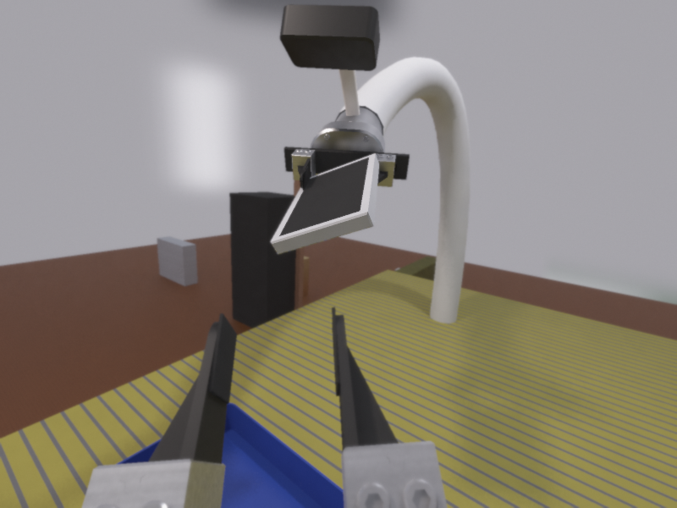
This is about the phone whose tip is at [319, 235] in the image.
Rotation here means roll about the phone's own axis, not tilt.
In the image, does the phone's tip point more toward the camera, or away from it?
toward
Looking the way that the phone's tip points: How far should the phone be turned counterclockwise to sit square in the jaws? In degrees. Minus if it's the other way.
24
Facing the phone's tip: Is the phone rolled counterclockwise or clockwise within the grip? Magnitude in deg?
24° counterclockwise
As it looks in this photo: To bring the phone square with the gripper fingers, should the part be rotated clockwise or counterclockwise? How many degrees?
24° clockwise
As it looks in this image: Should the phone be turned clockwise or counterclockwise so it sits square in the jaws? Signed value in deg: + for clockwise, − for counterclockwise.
24
